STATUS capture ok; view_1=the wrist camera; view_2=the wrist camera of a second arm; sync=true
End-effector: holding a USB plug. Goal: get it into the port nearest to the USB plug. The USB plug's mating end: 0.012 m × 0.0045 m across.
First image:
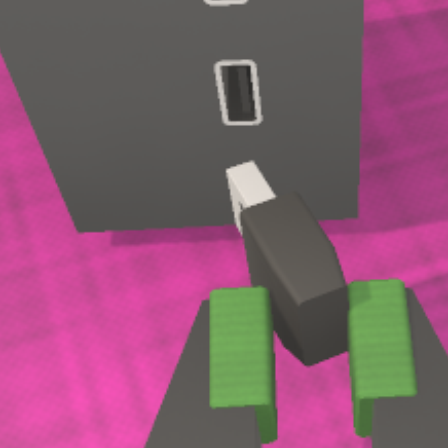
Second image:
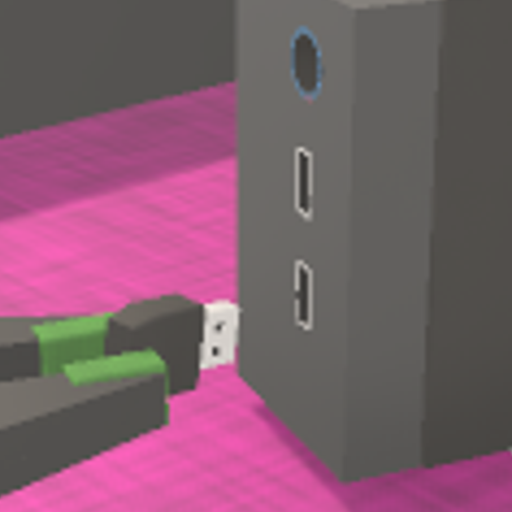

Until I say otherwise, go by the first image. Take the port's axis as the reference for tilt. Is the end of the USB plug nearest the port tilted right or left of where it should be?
left

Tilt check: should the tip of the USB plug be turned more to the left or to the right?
right

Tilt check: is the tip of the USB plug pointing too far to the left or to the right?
left

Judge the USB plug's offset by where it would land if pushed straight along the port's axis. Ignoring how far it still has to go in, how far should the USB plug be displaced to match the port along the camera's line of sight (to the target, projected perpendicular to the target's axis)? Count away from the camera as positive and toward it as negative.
-4.9 mm

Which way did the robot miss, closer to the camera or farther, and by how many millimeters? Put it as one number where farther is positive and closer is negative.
+4.9 mm

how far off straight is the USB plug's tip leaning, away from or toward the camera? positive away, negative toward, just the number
+11°

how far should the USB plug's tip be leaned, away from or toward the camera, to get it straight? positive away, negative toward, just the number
-11°
